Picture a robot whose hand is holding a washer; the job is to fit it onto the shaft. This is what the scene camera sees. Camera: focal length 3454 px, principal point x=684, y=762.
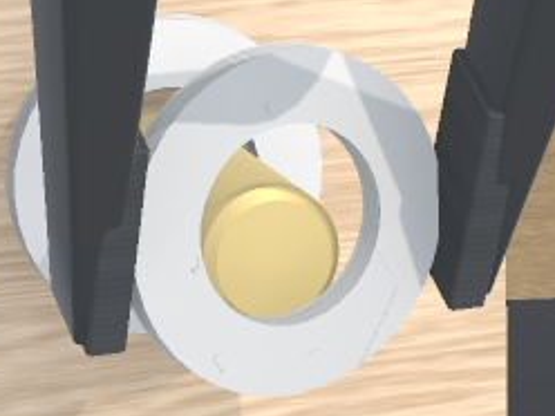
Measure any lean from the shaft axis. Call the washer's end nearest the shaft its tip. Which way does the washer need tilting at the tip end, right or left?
Right
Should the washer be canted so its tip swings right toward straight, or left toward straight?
Right
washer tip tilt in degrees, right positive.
-10
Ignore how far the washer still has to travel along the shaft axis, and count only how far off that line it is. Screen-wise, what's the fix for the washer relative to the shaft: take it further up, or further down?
Take it further down on the screen.
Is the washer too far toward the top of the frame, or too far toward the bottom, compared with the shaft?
Too far toward the top
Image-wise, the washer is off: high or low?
High
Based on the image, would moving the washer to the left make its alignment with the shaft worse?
Yes
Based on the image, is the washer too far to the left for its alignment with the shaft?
Yes
